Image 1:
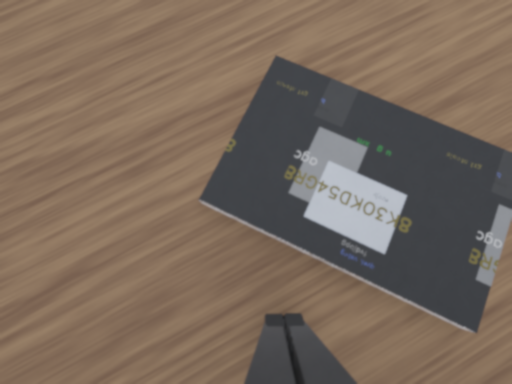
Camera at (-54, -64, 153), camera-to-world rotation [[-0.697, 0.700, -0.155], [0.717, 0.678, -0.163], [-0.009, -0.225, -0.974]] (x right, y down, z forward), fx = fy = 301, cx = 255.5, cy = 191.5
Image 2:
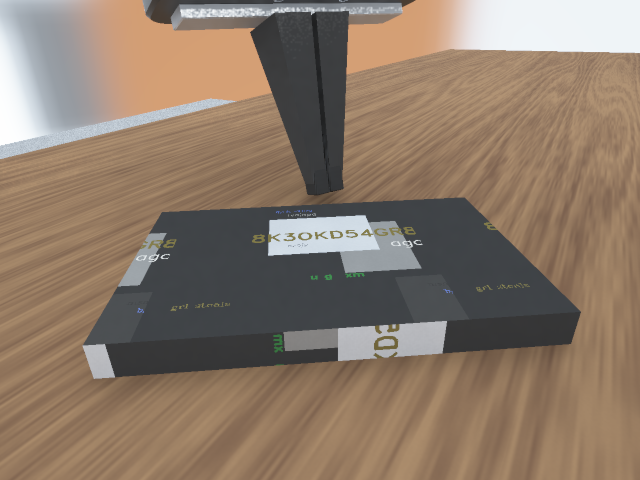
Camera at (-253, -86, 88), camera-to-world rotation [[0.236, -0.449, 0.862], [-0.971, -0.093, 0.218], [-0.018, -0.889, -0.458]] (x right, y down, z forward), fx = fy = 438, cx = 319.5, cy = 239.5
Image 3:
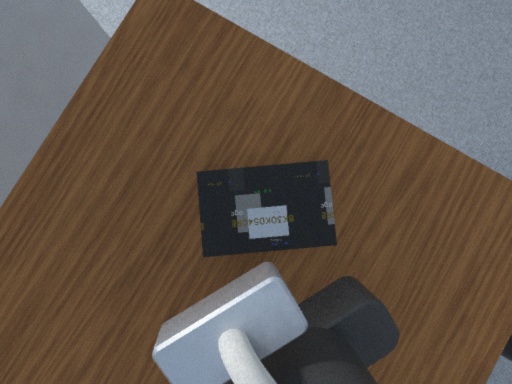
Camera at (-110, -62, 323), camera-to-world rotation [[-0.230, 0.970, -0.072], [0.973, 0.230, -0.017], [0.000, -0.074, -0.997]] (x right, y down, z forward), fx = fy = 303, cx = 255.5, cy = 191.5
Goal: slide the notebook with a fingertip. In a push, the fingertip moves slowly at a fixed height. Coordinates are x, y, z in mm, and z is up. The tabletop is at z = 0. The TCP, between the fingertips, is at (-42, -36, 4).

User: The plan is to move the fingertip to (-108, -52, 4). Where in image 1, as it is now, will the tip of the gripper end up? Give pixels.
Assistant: (350, 199)

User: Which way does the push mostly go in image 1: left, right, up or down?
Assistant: up

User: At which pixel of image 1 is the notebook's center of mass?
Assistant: (361, 182)

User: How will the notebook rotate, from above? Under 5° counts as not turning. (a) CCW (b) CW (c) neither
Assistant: c
